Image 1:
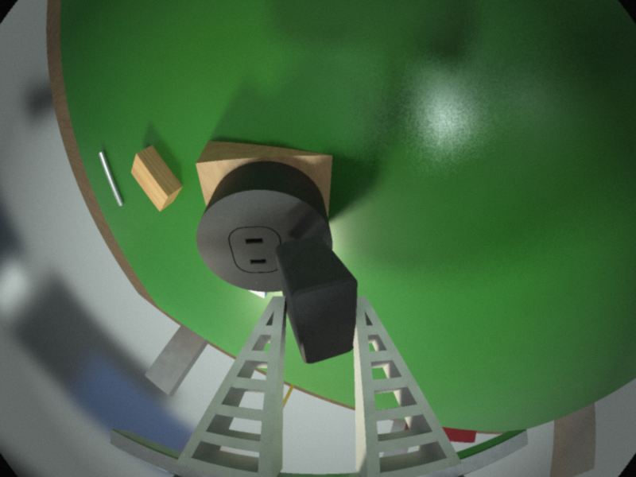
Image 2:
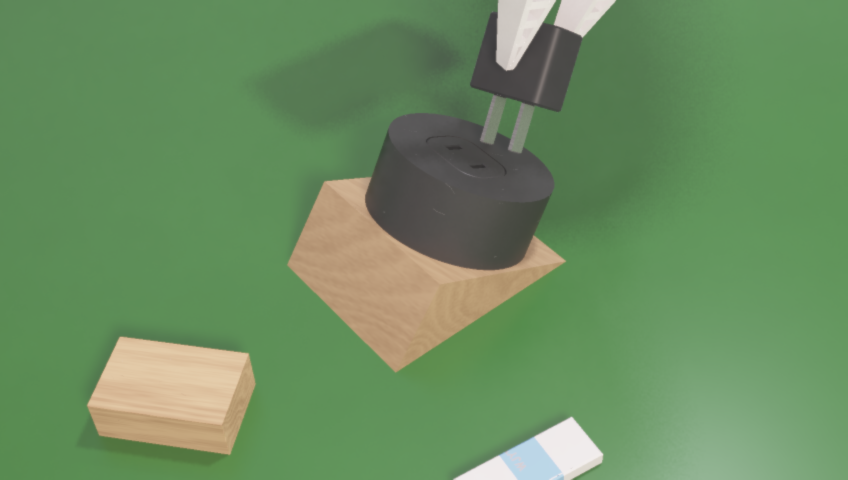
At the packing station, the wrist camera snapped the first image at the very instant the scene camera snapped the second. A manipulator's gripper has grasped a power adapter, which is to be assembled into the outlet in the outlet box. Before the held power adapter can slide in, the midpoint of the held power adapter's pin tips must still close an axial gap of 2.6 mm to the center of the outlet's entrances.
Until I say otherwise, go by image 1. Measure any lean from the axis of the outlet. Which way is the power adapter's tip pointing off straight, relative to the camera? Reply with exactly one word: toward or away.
away
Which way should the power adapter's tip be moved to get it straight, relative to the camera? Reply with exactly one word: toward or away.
toward
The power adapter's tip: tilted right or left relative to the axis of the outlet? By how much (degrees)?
Left, 10 degrees
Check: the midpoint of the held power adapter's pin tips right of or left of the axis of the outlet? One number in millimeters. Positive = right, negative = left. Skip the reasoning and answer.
+16
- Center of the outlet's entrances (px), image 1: (256, 251)
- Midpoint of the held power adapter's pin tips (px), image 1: (292, 254)
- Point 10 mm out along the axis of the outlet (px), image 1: (254, 268)
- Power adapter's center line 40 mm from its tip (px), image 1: (323, 316)
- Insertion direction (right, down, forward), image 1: [-0.10, -0.66, 0.75]
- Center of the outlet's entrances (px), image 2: (466, 156)
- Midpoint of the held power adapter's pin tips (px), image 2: (500, 147)
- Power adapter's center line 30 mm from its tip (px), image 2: (524, 65)
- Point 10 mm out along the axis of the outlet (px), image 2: (476, 131)
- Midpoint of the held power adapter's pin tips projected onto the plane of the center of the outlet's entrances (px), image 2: (497, 154)
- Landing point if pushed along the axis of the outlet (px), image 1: (292, 250)
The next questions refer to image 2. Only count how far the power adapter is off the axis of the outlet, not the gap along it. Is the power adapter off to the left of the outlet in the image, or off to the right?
It's off to the right.
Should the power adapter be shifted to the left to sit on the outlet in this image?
Yes
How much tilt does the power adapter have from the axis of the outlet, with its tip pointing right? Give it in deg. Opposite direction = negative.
+5
